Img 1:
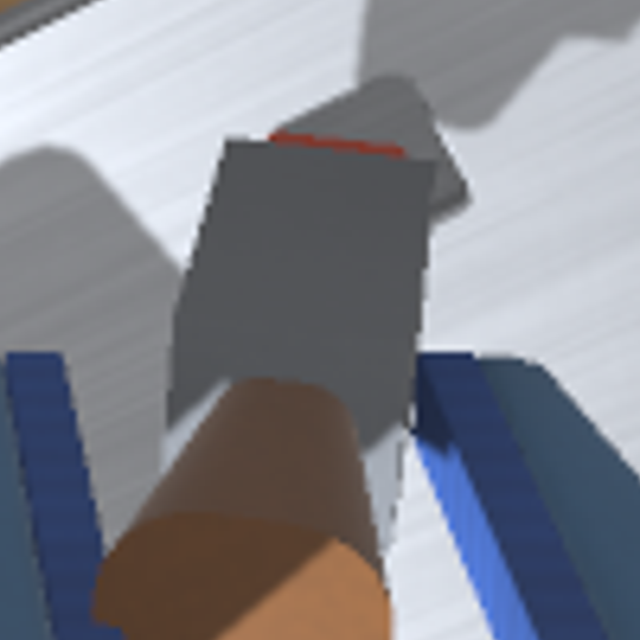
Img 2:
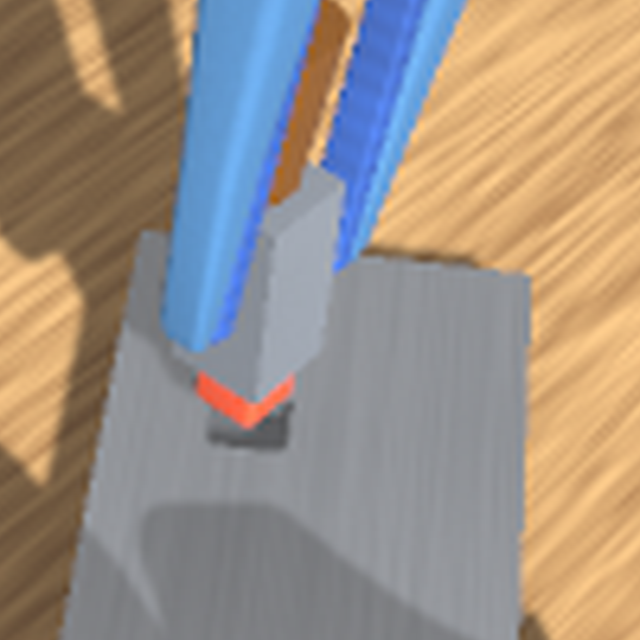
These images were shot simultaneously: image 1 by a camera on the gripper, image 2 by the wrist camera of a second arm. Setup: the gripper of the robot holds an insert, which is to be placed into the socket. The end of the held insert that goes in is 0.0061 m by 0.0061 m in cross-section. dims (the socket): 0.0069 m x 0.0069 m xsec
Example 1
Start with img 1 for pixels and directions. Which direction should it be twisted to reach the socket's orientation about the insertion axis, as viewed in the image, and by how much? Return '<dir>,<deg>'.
counterclockwise,33

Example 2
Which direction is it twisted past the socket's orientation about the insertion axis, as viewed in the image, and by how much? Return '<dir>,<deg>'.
clockwise,33

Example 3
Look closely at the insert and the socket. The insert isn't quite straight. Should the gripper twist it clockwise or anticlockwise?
anticlockwise

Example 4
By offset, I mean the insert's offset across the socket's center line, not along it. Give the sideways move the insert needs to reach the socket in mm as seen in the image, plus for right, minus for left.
+1.5 mm

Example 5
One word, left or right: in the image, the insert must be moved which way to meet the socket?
right

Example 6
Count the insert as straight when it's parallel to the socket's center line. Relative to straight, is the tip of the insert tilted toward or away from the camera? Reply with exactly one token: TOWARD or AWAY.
TOWARD
